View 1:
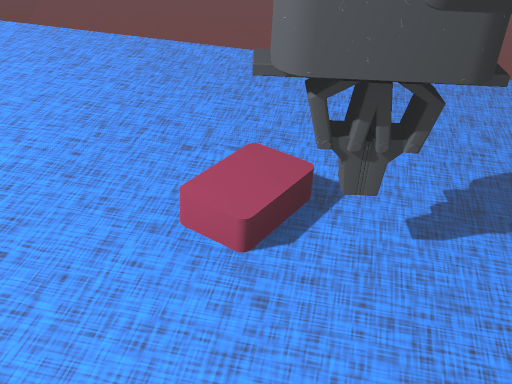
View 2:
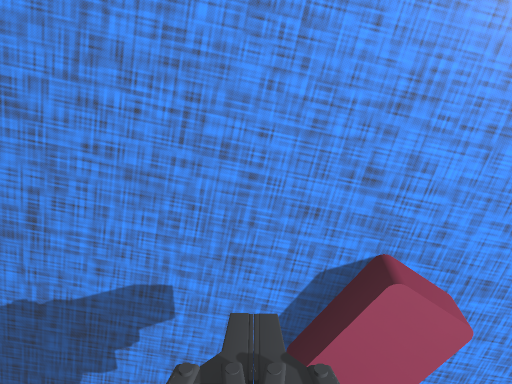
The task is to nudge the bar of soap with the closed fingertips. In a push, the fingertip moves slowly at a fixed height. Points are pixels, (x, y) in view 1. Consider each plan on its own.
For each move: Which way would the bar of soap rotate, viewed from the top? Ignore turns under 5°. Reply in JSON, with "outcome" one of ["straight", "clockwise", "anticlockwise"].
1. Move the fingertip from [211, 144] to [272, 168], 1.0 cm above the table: {"outcome": "clockwise"}
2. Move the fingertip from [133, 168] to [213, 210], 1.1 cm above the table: {"outcome": "anticlockwise"}
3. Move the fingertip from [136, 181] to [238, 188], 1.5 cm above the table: {"outcome": "anticlockwise"}
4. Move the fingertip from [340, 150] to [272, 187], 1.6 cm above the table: {"outcome": "clockwise"}
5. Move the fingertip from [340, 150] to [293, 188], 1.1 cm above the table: {"outcome": "clockwise"}
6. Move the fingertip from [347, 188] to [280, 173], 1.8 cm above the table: {"outcome": "anticlockwise"}
